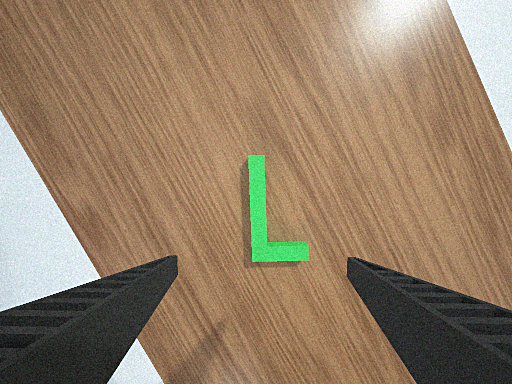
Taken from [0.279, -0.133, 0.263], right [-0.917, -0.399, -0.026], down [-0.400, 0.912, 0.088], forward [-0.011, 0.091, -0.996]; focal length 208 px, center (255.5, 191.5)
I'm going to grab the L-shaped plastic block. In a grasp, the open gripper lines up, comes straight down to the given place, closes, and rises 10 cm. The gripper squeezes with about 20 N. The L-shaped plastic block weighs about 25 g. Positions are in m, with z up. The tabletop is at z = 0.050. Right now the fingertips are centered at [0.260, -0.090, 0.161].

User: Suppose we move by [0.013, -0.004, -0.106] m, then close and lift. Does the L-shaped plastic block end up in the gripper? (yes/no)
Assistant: yes
